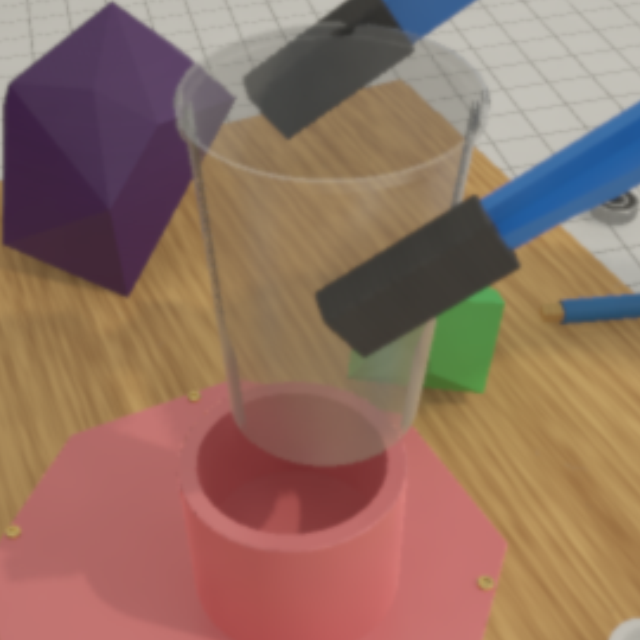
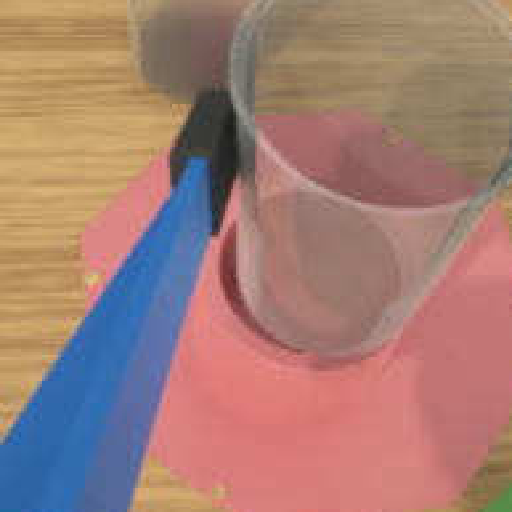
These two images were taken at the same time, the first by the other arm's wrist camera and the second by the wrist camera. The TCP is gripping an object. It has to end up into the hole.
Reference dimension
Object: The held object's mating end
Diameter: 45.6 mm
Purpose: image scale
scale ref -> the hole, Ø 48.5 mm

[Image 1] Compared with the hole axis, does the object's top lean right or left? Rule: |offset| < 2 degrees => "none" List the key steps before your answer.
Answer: Leading end at (323, 395)
50 mm back along its center line: (327, 222)
If it were straight, that would be at (322, 220)
The difference has a component of 5.3 px right
At about 4.87 px/mm, that's 5.3 / 4.87 = 1.1 mm
Its top leans asin(1.1 / 50) = 1° that way, so its leading end points left
=> none
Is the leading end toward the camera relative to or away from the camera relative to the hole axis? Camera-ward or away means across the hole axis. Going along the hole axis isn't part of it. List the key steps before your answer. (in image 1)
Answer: Image 1: leading end at (323, 395), hole at (291, 459)
Image 2: leading end at (330, 270), hole at (310, 269)
Let g be the gap along the axis, d the offset away from image 1's camera, and s the offset to the right in image 1
s ≈ 8.2 mm
In image 1 it looks 15.2 mm out along the axis: 0.68 g + 0.74 d - 0.02 s = 15.2
In image 2 it looks 4.8 mm across the axis (right is positive): 1.0 d + 0.01 s = 4.8
Solving: g = 17.5 mm, d = 4.7 mm
=> Away
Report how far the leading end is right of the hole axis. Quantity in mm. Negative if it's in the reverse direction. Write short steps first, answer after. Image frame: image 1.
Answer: Leading end at (323, 395), hole at (291, 459)
Gap along the axis ≈ 17.6 mm
Pushed straight in, it lands at (323, 445)
Its miss has a component of 32.5 px right
Scale that way ≈ 3.94 px/mm
Offset = 32.5 / 3.94 = 8.2 mm
=> 8.2
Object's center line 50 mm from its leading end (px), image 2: (366, 158)
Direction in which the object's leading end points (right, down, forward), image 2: [-0.17, 0.59, 0.79]
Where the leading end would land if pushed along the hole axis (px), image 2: (319, 301)
